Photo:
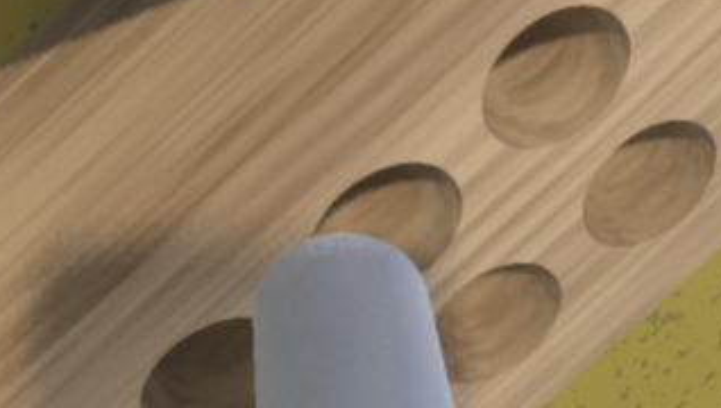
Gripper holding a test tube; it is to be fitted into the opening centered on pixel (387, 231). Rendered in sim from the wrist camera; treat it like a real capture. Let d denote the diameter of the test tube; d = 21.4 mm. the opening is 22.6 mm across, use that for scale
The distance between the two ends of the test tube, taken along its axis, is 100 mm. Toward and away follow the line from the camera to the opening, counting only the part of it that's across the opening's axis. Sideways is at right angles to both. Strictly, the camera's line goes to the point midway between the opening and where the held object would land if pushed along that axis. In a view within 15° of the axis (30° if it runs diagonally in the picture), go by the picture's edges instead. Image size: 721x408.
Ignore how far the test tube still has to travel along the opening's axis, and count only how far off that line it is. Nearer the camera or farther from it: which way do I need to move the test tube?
Farther from it.

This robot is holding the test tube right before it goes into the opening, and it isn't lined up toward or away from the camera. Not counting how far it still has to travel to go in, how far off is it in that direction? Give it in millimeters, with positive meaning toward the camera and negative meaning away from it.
+7.7 mm

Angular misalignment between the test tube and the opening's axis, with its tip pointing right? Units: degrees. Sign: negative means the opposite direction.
+14

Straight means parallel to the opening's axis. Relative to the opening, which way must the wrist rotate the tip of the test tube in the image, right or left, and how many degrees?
Left, 14 degrees

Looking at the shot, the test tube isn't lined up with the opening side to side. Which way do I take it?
Right

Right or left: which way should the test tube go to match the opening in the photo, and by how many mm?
Right, 10.0 mm

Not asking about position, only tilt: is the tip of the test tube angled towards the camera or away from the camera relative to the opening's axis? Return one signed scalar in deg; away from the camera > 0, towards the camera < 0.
+19

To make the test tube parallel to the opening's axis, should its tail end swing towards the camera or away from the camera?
away
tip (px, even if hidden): (339, 303)
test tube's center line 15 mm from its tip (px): (350, 385)
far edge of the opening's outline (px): (416, 278)
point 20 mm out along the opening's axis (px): (462, 340)
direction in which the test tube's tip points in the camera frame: [0.01, -0.31, 0.95]
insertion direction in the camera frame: [-0.35, -0.44, 0.83]
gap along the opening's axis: 11.4 mm
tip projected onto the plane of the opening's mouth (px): (302, 241)
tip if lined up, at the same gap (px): (428, 291)
